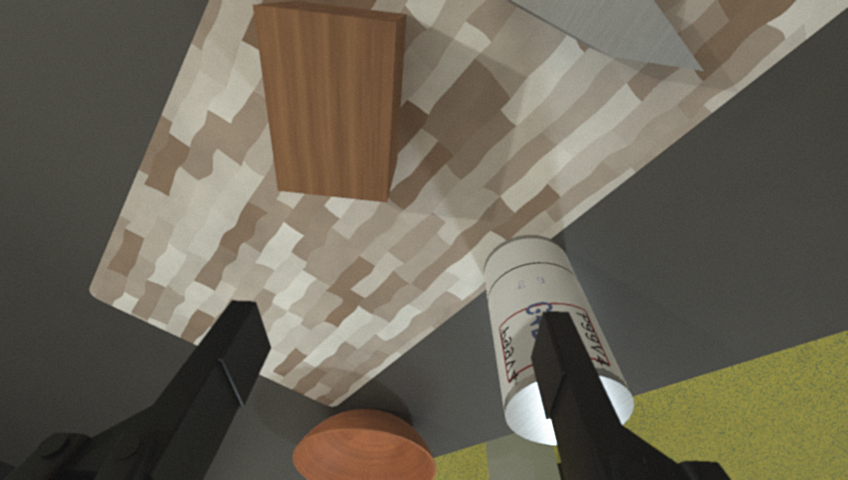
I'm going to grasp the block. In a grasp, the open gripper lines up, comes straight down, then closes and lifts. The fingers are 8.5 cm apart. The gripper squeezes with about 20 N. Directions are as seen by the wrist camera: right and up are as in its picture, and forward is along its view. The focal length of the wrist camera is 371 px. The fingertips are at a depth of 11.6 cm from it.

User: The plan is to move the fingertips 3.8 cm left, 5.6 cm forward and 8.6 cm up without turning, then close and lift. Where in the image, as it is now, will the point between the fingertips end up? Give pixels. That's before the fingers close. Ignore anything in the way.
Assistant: (324, 114)

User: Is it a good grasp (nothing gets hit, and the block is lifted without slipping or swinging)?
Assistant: No.

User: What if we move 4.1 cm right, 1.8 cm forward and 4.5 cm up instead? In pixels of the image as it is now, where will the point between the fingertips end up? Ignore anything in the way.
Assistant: (515, 193)

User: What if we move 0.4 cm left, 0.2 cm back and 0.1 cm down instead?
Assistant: (384, 334)

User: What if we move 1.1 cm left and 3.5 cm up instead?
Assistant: (364, 217)

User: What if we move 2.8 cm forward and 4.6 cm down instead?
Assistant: (403, 430)

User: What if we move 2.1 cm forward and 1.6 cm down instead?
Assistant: (402, 360)

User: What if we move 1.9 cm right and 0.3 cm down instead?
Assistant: (460, 338)

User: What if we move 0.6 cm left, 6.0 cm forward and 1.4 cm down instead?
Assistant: (395, 328)
